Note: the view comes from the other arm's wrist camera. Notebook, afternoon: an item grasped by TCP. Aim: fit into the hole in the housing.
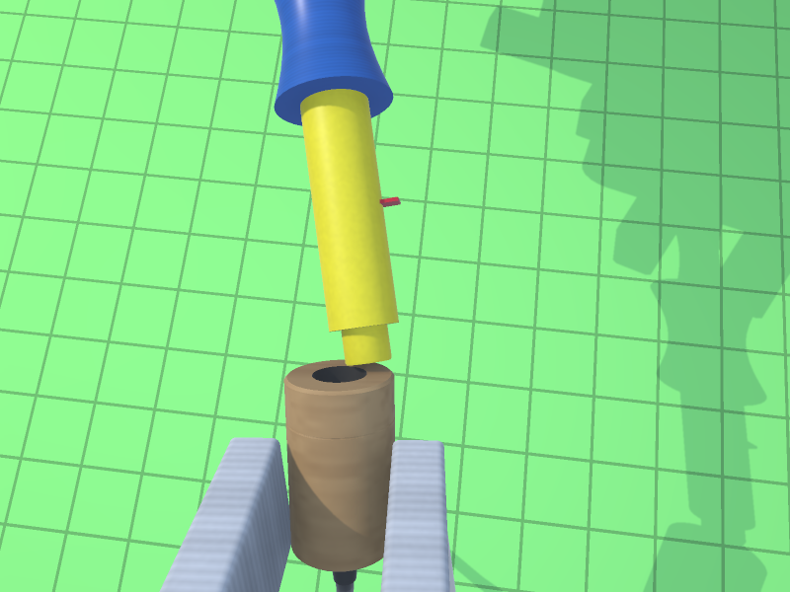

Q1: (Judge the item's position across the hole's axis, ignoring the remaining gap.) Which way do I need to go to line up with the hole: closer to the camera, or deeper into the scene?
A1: Closer to the camera.
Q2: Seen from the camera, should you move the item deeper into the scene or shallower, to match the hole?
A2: Shallower
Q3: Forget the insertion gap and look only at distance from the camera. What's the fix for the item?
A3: Move it toward the camera.
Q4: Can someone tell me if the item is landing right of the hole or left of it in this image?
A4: It's landing right of it.
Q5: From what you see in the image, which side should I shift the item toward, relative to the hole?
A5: The left
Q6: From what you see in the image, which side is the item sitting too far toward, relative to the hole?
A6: The right
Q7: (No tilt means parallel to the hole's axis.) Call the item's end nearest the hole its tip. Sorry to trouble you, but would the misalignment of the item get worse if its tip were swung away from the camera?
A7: No
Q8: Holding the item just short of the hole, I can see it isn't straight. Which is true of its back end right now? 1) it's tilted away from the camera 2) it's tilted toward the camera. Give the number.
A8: 1
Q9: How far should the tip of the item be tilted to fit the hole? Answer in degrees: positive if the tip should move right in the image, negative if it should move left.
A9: -6°
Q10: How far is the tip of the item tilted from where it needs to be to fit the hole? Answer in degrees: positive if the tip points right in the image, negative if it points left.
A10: +6°
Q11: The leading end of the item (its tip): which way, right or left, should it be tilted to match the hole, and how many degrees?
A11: Left, 6°
